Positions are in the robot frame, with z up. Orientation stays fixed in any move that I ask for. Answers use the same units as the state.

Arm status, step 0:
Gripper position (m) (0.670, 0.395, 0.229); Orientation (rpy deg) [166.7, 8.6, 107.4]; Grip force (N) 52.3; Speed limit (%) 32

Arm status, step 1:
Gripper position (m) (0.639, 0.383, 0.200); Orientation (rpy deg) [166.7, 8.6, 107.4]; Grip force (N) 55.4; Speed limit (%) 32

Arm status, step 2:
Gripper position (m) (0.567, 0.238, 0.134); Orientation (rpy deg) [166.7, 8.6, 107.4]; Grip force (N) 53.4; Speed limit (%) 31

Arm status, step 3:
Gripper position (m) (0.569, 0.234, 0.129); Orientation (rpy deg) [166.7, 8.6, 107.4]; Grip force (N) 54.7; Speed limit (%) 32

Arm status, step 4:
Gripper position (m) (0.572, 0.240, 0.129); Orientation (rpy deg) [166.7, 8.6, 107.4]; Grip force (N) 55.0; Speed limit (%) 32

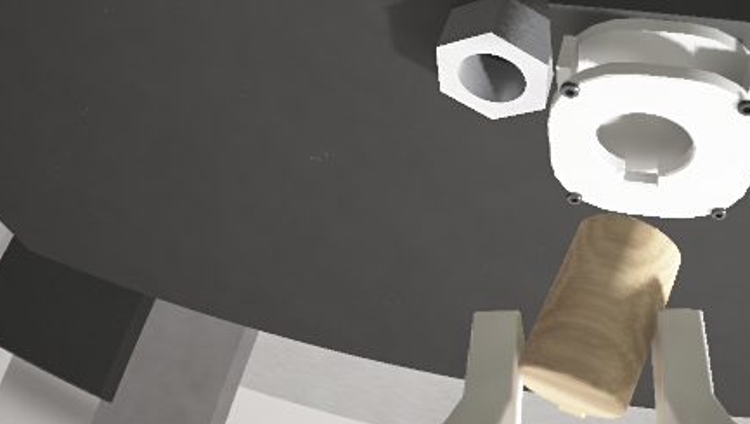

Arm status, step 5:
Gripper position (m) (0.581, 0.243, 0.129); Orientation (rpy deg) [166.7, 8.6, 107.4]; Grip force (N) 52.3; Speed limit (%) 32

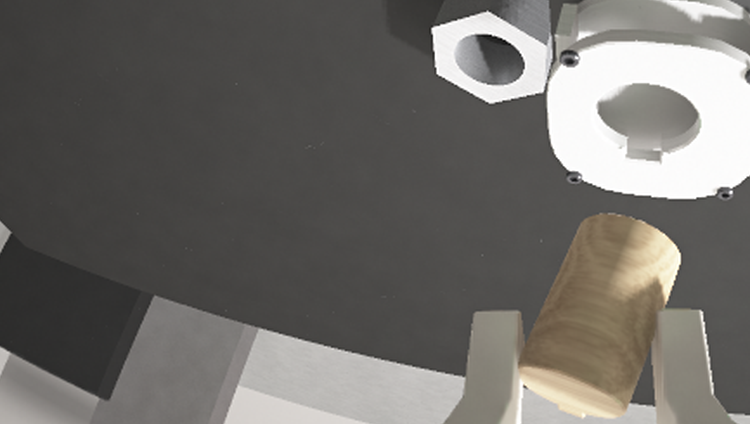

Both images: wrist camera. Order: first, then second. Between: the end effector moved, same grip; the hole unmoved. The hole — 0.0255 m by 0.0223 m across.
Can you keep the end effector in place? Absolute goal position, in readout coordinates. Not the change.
(0.581, 0.243, 0.129)
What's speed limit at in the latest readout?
32%
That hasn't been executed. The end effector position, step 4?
(0.572, 0.240, 0.129)
